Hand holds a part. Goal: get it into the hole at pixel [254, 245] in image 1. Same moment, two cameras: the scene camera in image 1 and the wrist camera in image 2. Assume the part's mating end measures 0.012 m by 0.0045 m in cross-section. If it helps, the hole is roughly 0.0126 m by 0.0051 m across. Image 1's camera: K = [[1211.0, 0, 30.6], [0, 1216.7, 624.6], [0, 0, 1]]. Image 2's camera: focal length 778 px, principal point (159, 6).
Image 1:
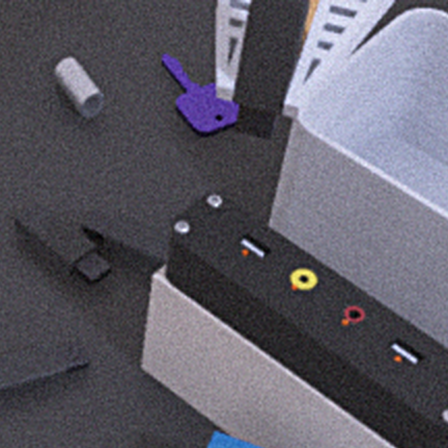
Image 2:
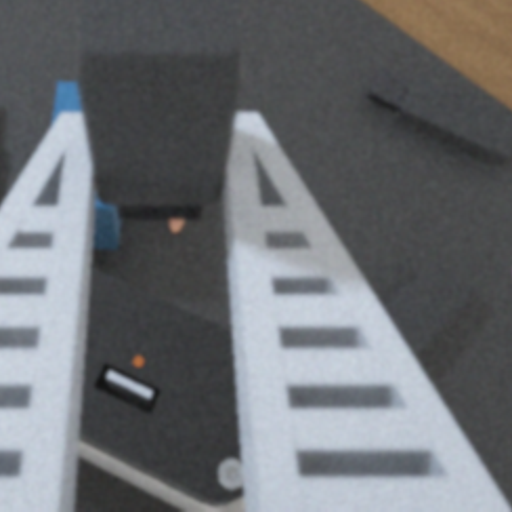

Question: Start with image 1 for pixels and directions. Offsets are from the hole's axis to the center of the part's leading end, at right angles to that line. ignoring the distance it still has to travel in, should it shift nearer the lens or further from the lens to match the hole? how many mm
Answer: further from the lens, 14.0 mm
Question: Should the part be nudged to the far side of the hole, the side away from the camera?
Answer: Yes
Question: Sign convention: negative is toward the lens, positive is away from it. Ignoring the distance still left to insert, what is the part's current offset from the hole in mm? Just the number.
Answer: -14.0
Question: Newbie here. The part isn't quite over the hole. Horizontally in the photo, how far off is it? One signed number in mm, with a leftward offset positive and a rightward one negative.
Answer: +8.3 mm
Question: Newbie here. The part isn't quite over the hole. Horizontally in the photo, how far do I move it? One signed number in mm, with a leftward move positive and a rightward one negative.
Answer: -8.3 mm
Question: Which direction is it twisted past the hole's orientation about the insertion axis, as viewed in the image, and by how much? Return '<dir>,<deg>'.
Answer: counterclockwise,24
